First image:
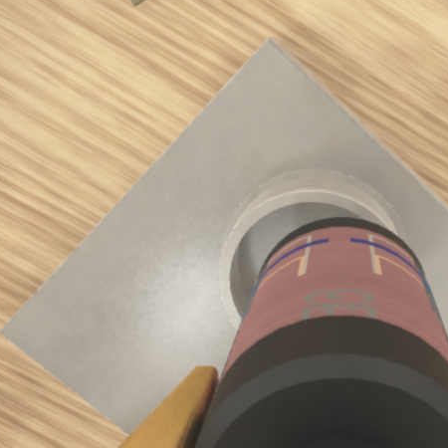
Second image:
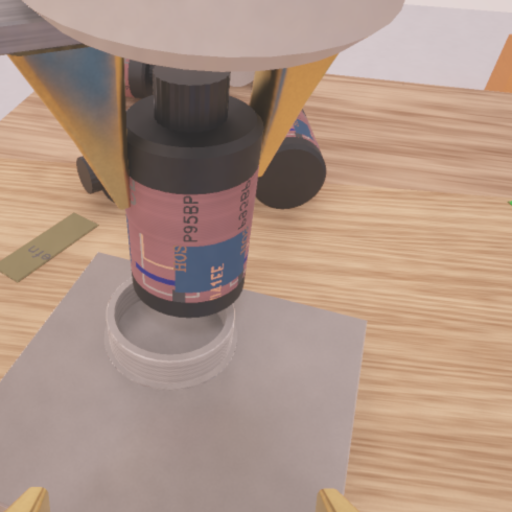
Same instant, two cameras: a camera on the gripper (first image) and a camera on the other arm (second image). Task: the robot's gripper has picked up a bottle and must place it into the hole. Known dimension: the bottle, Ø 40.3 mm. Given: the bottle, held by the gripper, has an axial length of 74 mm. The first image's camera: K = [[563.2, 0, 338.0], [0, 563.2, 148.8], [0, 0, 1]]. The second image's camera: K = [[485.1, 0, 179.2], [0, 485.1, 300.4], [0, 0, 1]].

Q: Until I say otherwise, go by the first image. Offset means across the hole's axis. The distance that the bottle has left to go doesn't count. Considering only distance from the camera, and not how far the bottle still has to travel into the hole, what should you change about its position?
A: Move it farther from the camera
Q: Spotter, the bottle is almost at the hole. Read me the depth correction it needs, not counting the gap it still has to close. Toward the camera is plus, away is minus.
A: -1.6 mm
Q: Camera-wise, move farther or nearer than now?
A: Farther
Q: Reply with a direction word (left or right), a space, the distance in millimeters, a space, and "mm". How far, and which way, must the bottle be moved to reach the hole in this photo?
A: left 7.4 mm
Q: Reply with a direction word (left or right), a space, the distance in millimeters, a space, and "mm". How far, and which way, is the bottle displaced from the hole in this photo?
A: right 7.4 mm
